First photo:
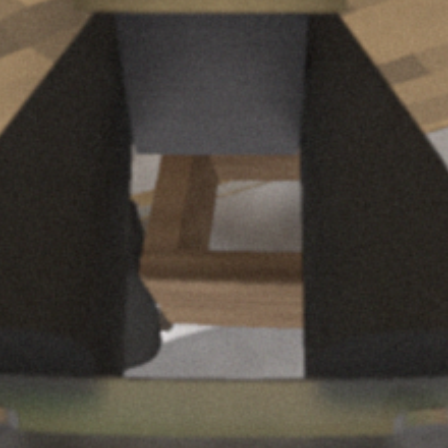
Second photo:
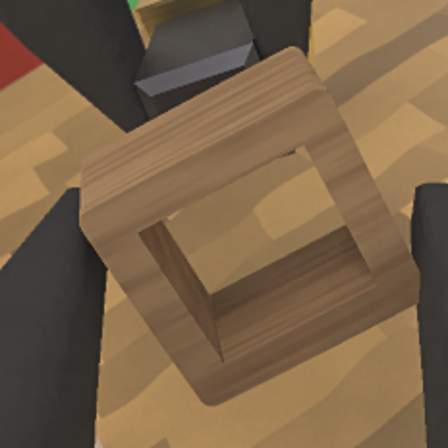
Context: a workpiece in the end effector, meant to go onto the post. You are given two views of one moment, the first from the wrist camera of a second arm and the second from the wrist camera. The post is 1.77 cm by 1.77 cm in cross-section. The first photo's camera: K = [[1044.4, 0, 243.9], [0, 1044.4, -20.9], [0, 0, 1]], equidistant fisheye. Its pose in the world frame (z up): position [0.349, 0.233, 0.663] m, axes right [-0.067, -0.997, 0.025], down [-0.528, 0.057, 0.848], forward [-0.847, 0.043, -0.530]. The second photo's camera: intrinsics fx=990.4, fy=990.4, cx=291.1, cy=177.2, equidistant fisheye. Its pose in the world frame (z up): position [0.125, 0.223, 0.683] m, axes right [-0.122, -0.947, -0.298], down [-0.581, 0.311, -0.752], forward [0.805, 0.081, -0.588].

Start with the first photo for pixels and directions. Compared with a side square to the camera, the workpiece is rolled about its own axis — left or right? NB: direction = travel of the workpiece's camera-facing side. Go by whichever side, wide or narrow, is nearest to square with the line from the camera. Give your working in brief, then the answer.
Across its leading end, its midline runs from (154, 185) to (363, 186)
Square to the camera, that would run from (155, 221) to (357, 150)
So it's rolled about 23° left
Answer: left

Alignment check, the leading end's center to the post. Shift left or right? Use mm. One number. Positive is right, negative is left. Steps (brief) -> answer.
Leading end at (256, 186), post at (218, 99)
Gap along the axis ≈ 22.1 mm
Pushed straight on, it lands at (258, 90)
Its miss has a component of 40.4 px right
Scale that way ≈ 8.63 px/mm
Offset = 40.4 / 8.63 = 4.7 mm
Answer: -4.7

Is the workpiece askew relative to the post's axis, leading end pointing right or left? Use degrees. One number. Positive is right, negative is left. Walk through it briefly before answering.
Leading end at (256, 186)
10 mm back along its center line: (269, 221)
If it were straight, that would be at (256, 222)
The difference has a component of 13.0 px right
At about 7.08 px/mm, that's 13.0 / 7.08 = 1.8 mm
Its rear end leans asin(1.8 / 10) = 10° that way, so its leading end points left
Answer: -10

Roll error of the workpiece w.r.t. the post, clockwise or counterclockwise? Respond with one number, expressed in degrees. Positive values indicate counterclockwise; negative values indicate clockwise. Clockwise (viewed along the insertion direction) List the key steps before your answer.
Across its leading end, its midline runs from (154, 185) to (363, 186)
Matched to the post, that would run from (153, 195) to (363, 175)
So it's rolled about 7° counterclockwise
Answer: 7

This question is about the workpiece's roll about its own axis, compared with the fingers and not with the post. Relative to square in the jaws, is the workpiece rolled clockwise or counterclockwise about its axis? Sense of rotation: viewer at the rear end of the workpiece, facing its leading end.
counterclockwise

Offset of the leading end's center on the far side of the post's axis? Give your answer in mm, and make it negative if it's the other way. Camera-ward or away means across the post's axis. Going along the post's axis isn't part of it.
1.3

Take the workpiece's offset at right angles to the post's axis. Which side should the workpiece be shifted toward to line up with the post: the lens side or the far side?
the lens side

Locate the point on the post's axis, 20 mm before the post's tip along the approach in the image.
(221, 187)

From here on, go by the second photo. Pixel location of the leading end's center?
(242, 199)

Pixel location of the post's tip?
(214, 124)

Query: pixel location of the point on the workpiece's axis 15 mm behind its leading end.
(261, 260)

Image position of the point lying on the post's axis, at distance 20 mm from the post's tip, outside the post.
(203, 192)

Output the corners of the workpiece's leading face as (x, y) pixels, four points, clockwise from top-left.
(76, 160), (297, 41), (395, 234), (195, 338)

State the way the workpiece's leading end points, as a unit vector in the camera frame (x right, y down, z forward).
[-0.18, -0.41, 0.90]

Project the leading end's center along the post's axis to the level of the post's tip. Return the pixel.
(249, 122)

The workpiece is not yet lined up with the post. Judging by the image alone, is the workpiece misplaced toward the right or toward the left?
Toward the right

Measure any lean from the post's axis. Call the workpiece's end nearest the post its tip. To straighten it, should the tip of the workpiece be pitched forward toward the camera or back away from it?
The tip should be pitched forward toward the camera.

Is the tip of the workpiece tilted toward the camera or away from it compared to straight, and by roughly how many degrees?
Away from the camera, 4°
